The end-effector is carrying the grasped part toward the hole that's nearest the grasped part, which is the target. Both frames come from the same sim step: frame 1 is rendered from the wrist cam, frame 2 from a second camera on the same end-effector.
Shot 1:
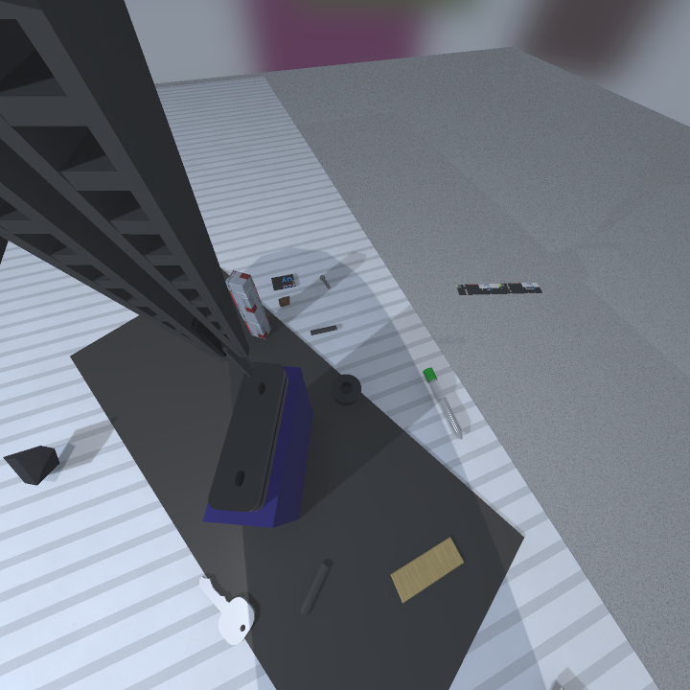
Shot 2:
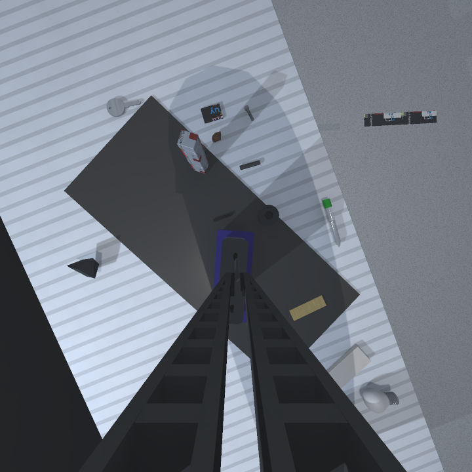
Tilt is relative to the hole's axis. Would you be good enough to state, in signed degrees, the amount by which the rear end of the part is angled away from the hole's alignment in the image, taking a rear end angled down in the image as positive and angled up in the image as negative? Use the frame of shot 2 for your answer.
+5°

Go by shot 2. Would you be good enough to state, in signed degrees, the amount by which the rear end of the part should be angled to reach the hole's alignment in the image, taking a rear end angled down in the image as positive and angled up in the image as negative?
-5°

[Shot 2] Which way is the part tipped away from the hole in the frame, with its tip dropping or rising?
rising
